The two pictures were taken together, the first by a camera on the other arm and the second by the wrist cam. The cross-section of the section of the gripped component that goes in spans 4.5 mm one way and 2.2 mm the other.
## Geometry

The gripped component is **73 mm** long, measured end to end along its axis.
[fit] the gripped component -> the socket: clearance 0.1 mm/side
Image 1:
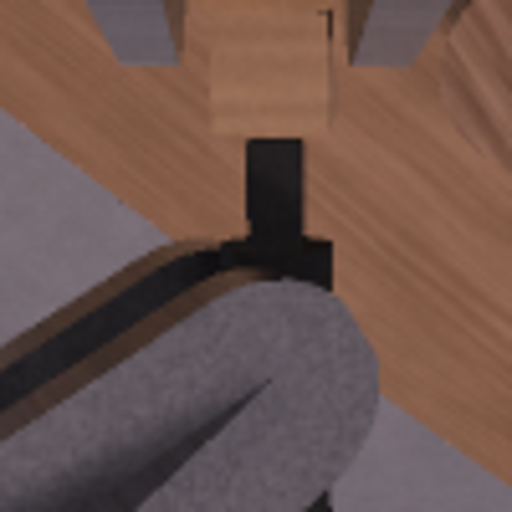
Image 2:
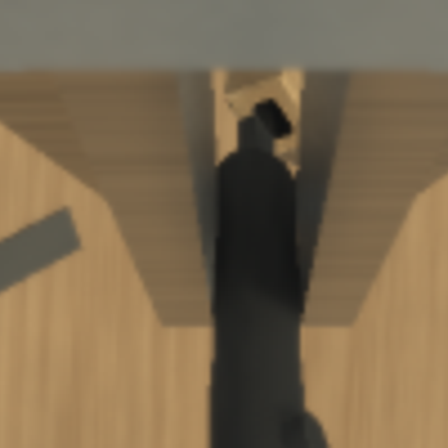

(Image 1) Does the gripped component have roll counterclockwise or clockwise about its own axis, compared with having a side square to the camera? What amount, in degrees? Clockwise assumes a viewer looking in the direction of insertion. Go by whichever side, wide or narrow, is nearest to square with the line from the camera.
Hard to tell from this view: probably between 24 degrees clockwise and 18 degrees counterclockwise. I'd look again from closer, or from another side.
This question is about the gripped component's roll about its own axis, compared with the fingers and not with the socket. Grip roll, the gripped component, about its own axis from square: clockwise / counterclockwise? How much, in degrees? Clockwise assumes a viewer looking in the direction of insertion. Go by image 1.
30 degrees counterclockwise
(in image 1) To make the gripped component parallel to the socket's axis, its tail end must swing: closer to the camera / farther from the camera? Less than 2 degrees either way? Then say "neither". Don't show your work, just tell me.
farther
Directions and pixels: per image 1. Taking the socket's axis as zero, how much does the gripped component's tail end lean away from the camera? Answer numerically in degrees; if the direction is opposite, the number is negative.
-6
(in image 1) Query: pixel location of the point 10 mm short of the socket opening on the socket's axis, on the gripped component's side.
(279, 249)
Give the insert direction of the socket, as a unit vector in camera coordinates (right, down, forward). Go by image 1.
[-0.04, -0.98, -0.18]
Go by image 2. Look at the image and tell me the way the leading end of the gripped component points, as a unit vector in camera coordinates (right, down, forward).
[-0.01, -0.70, 0.72]
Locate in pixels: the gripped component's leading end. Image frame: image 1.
(274, 139)
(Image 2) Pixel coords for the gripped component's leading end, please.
(256, 131)
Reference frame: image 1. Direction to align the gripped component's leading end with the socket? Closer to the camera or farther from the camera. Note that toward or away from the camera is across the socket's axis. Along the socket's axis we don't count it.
closer
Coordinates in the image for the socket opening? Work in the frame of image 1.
(275, 127)
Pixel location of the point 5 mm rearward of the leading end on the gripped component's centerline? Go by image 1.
(275, 201)
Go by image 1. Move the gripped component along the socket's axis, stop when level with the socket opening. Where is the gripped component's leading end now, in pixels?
(274, 122)
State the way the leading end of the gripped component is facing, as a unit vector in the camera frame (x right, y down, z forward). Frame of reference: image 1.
[-0.02, -1.00, -0.08]
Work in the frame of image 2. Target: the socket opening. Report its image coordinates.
(273, 119)
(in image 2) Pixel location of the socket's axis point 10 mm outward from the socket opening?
(265, 185)
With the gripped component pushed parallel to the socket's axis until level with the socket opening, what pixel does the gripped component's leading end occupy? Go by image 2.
(257, 123)
